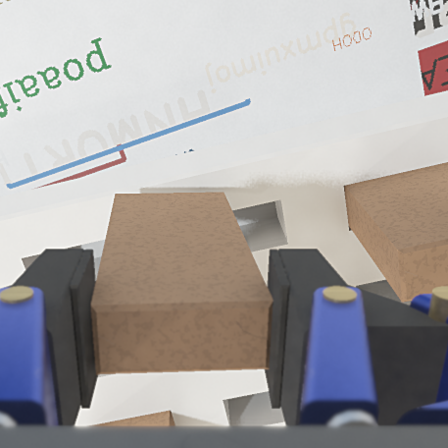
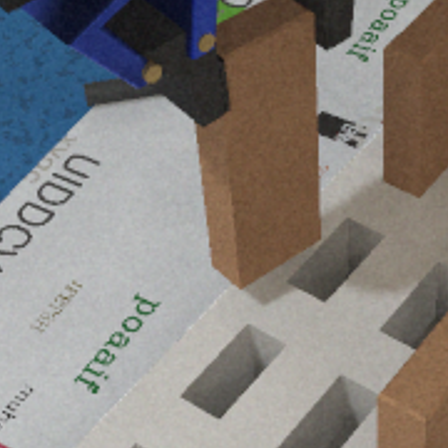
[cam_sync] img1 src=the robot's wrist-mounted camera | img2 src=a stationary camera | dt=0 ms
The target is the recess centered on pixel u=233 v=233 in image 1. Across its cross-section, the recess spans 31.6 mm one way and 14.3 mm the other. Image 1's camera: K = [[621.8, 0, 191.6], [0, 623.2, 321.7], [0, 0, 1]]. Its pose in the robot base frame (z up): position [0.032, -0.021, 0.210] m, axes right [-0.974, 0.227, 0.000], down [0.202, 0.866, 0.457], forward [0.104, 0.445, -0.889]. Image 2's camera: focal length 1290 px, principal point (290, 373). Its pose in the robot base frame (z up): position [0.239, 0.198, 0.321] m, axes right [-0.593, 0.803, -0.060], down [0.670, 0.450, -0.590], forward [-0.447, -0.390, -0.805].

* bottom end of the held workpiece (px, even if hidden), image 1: (170, 215)
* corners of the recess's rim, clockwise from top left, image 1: (177, 222), (280, 199), (288, 244), (188, 265)
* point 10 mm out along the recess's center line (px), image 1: (235, 244)
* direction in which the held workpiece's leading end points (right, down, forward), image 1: [-0.06, -0.42, 0.90]
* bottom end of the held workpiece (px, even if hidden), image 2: (267, 255)
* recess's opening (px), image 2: (336, 258)
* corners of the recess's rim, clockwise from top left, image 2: (347, 217), (385, 235), (325, 302), (286, 282)
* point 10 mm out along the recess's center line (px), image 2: (335, 236)
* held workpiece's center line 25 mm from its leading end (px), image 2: (262, 191)
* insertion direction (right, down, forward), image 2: [0.06, 0.59, 0.81]
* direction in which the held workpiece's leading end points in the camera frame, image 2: [0.04, 0.64, 0.76]
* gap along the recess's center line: 9 mm
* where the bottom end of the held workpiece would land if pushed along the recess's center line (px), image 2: (269, 275)
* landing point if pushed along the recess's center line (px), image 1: (170, 205)
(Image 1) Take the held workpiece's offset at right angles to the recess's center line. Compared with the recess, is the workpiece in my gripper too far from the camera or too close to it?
It's too close to the camera.
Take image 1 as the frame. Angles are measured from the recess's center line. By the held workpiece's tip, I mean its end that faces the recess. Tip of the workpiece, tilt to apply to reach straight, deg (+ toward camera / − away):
2.0°
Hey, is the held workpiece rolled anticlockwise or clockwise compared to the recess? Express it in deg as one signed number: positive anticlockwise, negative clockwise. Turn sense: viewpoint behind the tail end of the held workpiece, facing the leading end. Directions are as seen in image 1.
-13.1
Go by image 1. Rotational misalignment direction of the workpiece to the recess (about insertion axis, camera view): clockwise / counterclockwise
clockwise
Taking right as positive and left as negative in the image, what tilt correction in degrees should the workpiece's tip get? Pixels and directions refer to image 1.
3.6°
